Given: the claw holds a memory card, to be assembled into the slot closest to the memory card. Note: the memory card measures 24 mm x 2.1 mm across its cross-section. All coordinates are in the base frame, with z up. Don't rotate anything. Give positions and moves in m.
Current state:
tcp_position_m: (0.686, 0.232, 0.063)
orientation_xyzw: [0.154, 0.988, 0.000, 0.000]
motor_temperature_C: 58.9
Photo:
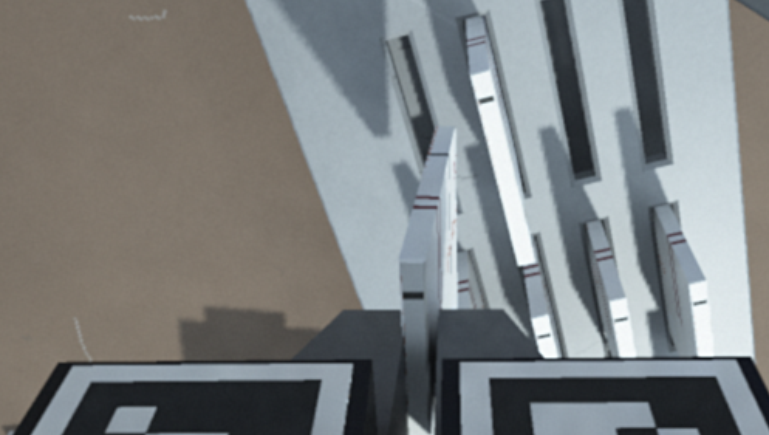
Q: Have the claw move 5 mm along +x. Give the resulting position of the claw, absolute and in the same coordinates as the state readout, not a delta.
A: (0.691, 0.232, 0.063)
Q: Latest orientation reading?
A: [0.154, 0.988, 0.000, 0.000]
